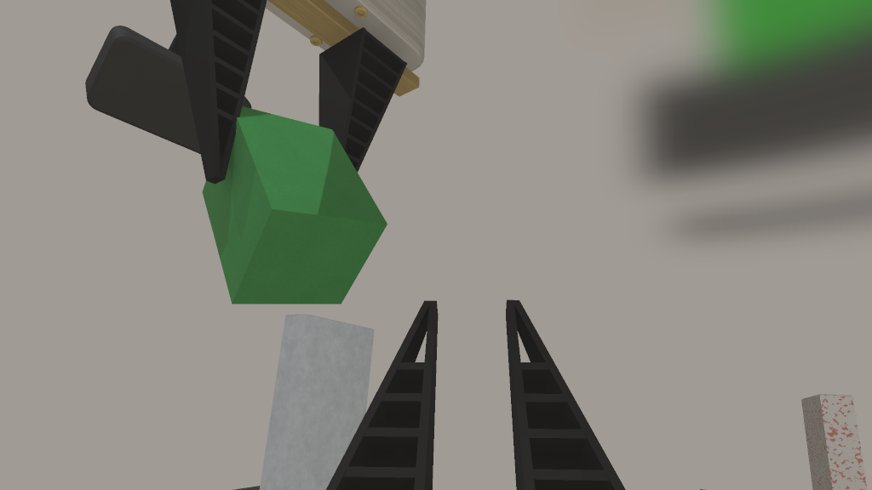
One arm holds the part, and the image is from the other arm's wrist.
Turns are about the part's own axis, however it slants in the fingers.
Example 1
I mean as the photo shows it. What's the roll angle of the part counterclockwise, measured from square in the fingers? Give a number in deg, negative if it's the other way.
15

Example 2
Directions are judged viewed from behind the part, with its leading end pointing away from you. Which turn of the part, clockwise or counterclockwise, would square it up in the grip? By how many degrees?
Counterclockwise, 15°

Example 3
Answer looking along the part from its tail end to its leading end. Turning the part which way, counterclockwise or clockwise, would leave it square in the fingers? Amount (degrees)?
Counterclockwise, 15°

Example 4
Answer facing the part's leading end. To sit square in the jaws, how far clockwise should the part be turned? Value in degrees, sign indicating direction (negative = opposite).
15
